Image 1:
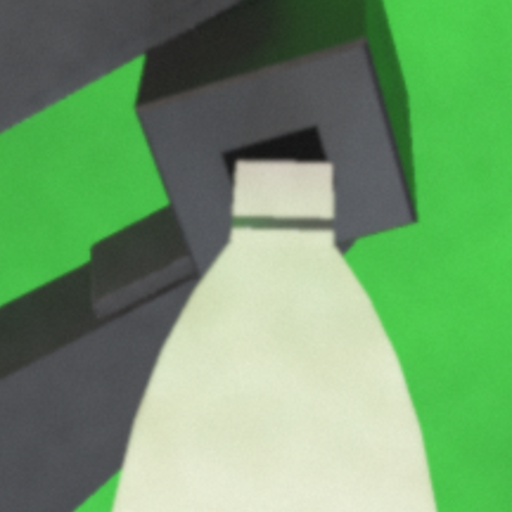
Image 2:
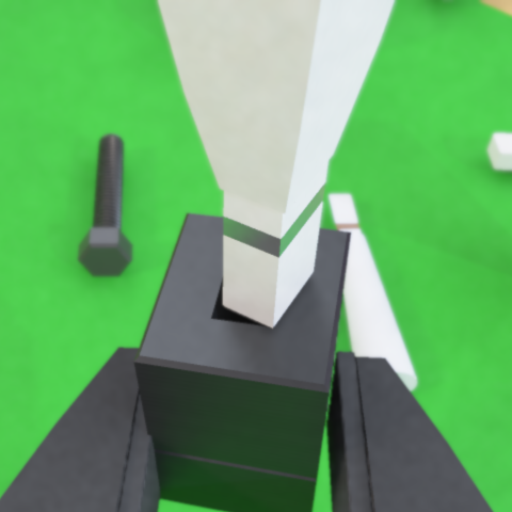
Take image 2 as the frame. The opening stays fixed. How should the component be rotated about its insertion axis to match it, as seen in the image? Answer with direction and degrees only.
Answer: counterclockwise 19 degrees
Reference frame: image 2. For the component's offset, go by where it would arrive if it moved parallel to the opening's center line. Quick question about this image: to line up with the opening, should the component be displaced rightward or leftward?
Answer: It should be displaced leftward.
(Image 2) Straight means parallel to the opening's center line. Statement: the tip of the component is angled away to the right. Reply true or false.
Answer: false
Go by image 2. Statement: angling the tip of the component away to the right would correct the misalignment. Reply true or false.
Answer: true
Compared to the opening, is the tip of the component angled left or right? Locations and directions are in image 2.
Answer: Left.
